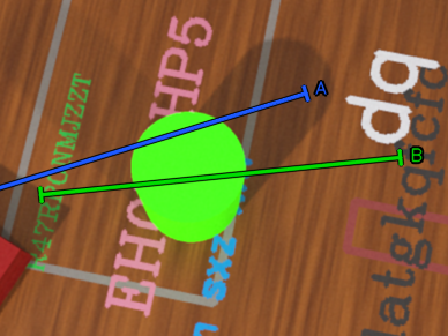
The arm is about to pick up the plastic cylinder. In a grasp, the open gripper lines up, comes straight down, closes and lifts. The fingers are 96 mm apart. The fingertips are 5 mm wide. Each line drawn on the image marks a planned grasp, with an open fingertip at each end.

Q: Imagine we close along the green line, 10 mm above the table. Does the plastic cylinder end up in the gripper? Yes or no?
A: Yes
